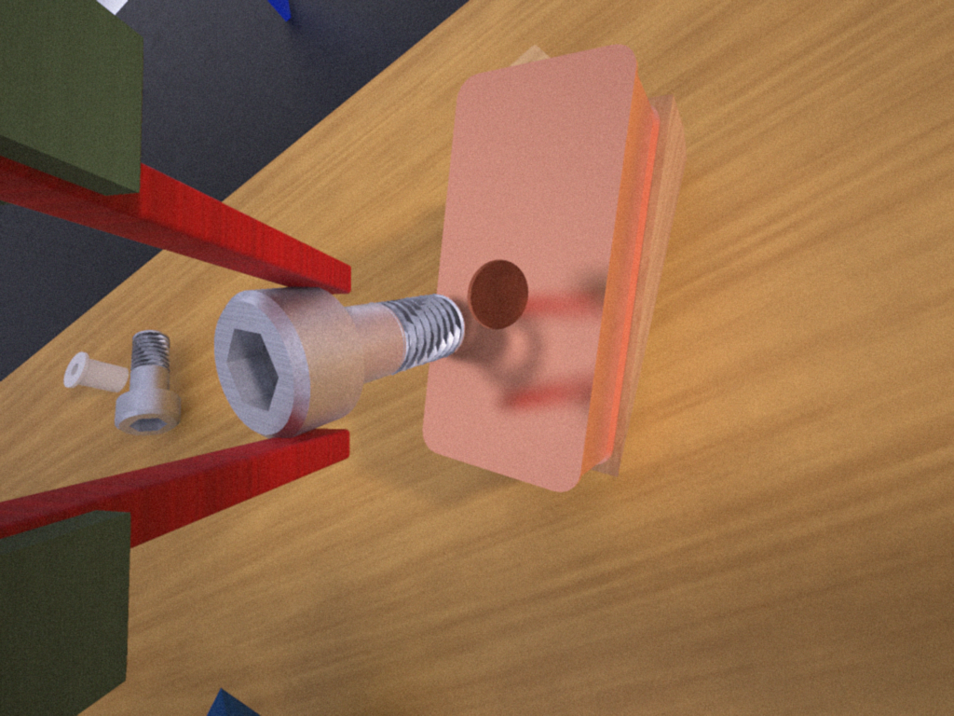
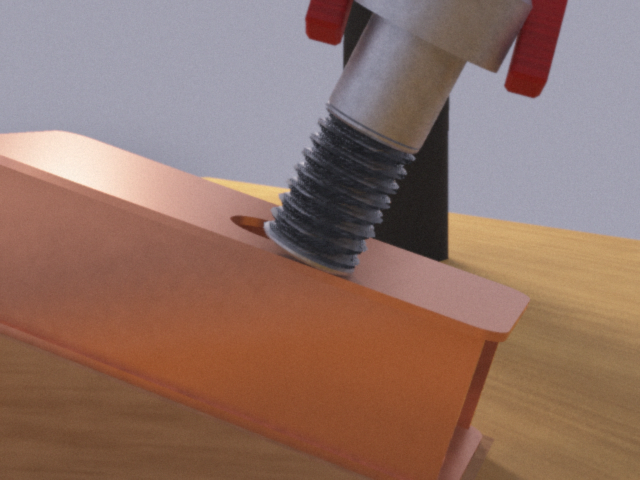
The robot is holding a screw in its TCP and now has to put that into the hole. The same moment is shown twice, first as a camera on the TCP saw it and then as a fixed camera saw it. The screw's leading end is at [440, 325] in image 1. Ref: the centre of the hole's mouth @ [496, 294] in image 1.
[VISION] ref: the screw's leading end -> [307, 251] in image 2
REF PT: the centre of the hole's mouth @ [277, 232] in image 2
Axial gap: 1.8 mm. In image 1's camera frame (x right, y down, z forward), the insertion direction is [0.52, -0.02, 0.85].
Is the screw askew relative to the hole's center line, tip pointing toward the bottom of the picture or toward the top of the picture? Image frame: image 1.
Up
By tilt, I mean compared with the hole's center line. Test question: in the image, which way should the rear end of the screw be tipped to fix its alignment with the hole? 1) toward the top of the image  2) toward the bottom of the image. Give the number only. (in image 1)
1
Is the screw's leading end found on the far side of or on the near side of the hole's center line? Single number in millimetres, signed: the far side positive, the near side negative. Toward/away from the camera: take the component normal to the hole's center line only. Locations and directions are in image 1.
+17.6
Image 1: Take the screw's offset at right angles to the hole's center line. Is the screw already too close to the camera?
No
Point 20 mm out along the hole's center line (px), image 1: [458, 287]
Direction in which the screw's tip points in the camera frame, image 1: [0.54, -0.19, 0.82]
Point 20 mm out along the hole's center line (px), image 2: [306, 139]
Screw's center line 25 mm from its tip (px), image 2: [368, 135]
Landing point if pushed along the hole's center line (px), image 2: [304, 260]
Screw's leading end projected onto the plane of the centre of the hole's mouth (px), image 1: [443, 325]
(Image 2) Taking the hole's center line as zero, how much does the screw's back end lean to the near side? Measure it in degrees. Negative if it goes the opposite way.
+3
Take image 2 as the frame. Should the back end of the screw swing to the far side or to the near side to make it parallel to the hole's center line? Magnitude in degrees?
3 deg to the far side
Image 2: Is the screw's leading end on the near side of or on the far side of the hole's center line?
Near side
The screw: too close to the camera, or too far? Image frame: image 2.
Too close
